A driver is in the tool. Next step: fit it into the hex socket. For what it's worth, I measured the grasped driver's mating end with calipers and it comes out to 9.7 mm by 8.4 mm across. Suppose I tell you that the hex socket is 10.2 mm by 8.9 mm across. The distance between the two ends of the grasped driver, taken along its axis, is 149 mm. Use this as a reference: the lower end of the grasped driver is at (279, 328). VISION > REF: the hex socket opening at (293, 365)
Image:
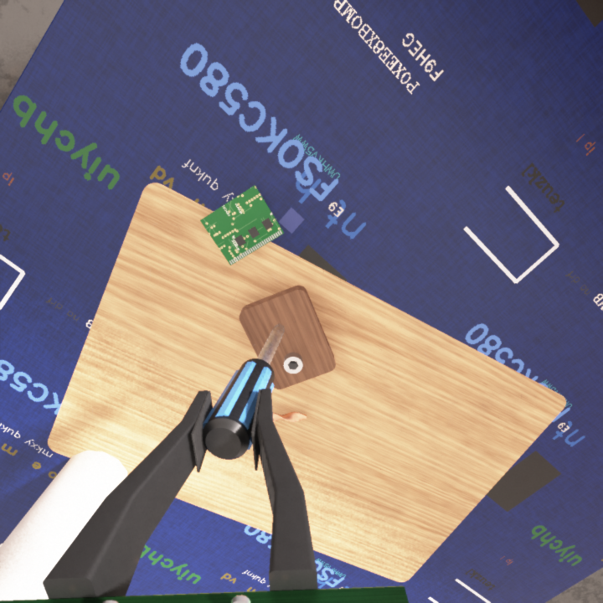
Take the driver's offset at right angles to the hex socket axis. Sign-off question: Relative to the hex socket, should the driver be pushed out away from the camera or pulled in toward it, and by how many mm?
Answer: Out away from the camera, 40.8 mm

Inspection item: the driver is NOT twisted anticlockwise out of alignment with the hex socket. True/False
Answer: True

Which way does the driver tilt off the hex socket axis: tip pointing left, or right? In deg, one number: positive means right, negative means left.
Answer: 8

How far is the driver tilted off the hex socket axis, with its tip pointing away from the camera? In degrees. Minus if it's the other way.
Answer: 2

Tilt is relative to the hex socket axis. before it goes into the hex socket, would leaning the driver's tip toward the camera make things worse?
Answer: no

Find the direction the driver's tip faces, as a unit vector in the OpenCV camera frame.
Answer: [0.12, -0.28, 0.95]

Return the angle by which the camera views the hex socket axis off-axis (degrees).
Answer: 29

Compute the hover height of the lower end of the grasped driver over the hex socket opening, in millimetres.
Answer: 11.2

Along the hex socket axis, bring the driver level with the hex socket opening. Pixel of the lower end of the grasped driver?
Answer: (280, 323)

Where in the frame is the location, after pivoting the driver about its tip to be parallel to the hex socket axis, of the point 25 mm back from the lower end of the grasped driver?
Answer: (278, 341)
